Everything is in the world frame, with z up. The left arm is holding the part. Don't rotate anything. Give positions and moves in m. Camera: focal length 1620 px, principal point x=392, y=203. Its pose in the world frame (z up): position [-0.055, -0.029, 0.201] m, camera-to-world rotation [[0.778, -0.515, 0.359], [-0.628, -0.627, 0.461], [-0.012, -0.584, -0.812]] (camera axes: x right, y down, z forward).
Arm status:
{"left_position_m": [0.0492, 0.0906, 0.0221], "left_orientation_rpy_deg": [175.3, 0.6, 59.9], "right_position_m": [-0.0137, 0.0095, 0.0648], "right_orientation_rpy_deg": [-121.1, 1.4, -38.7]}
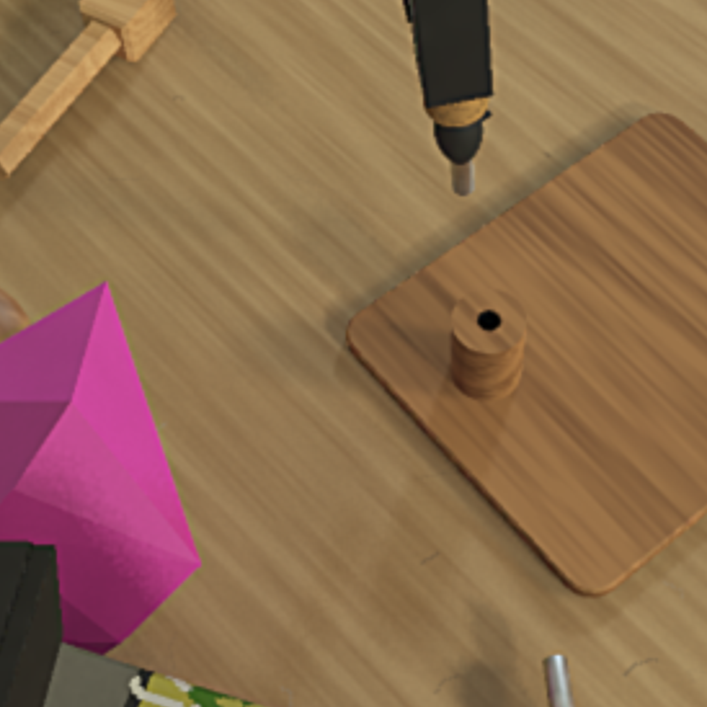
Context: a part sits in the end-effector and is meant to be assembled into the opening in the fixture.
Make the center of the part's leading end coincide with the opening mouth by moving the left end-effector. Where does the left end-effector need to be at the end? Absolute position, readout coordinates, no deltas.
[0.0377, 0.0706, 0.0171]
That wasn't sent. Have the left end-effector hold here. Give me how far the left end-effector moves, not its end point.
[0.0000, 0.0000, 0.0000]
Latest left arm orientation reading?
[175.3, 0.6, 59.9]
